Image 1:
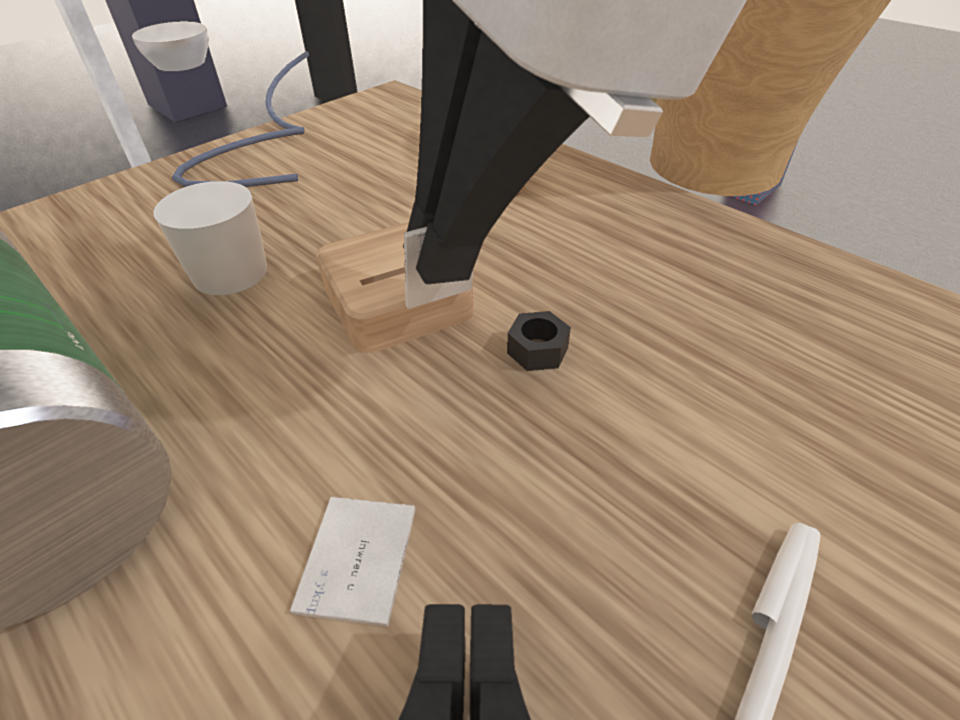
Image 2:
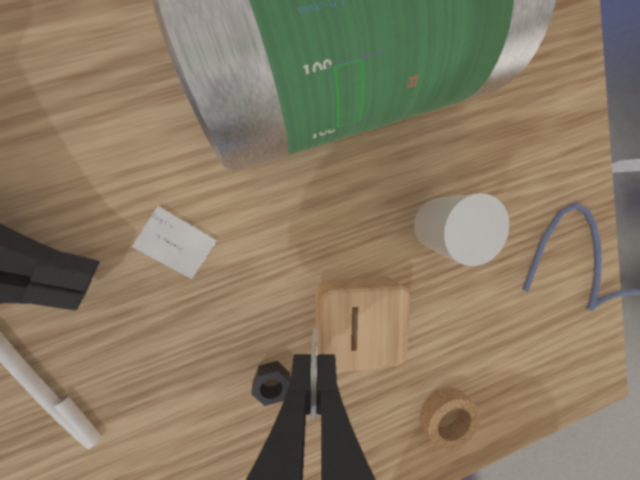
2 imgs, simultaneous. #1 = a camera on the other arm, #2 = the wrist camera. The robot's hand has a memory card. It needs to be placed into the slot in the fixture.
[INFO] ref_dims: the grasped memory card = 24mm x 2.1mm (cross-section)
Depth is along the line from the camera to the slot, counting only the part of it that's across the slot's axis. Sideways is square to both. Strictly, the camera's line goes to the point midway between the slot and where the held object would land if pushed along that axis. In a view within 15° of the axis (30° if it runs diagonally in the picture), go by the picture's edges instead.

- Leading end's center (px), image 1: [439, 297]
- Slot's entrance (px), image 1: [393, 273]
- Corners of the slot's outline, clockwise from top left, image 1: [359, 280], [424, 261], [427, 266], [362, 285]
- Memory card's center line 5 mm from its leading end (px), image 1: [439, 287]
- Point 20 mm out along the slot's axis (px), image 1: [387, 225]
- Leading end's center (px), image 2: [315, 348]
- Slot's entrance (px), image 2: [354, 329]
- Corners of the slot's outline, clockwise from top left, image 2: [351, 307], [358, 306], [357, 350], [350, 351]
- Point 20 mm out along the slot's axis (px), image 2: [367, 350]
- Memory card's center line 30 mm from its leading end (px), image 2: [313, 390]
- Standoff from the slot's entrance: 1 mm
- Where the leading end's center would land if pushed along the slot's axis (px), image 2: [315, 347]
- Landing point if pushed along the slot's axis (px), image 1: [439, 298]

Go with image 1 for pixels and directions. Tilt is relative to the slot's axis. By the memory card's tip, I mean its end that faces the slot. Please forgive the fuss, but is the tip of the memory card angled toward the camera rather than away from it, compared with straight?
No

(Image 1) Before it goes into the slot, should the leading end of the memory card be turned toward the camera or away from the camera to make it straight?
toward

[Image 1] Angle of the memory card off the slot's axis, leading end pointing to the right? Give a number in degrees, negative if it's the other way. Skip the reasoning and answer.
-4

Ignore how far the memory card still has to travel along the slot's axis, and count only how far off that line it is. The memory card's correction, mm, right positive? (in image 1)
-15 mm

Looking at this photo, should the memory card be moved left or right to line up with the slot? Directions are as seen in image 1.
It should be moved left.

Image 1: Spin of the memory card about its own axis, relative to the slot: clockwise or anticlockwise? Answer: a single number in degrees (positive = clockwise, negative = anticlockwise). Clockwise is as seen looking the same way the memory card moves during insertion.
0

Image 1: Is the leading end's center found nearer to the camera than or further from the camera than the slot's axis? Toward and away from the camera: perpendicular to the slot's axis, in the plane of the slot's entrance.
Nearer
